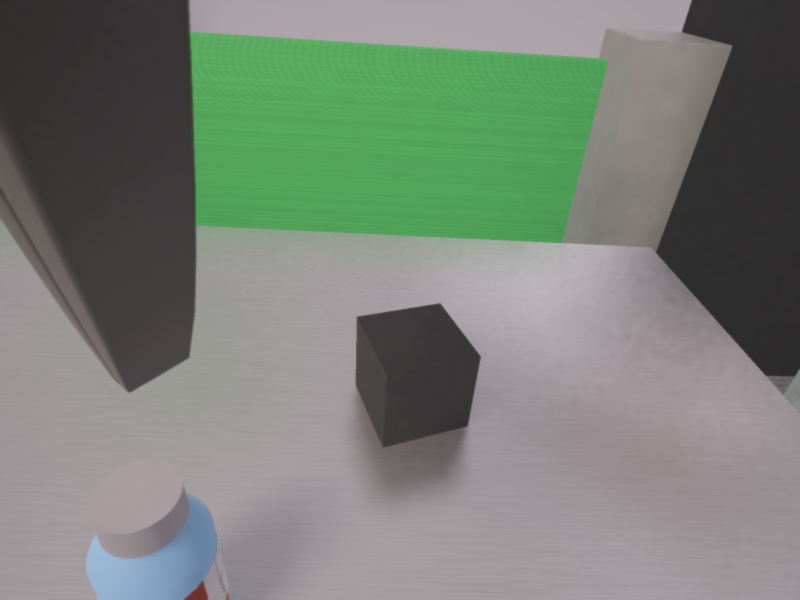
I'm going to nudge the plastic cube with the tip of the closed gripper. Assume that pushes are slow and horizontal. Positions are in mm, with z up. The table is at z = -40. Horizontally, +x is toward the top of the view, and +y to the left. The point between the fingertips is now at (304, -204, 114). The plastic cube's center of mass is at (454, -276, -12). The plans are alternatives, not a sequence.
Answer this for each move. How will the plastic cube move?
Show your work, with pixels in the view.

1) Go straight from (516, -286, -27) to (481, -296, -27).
Center of mass: (412, 371)
Path: (423, 331) to (441, 363)
Looking along the push, its line passes 27 mm left of the center of mass.
Pushing on the left turns it clockwise.
Answer: It slides, and turns clockwise by about 30° (seen from above).

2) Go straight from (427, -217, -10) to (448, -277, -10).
Center of mass: (412, 371)
Path: (309, 396) to (415, 375)
Looking along the push, its line passes 6 mm right of the center of mass.
Pushing on the right turns it counterclockwise.
Answer: It slides, and turns counterclockwise by about 30° (seen from above).

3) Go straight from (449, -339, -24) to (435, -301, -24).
Center of mass: (412, 371)
Path: (514, 396) to (455, 410)
Looking along the push, its line passes 27 mm left of the center of mass.
Pushing on the left turns it clockwise.
Answer: It slides, and turns clockwise by about 30° (seen from above).

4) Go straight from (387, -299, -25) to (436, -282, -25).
Center of mass: (412, 371)
Path: (459, 479) to (421, 408)
The line of the push goes through the center of mass.
That leaves almost no lever to turn it.
Answer: It slides along with almost no turn.
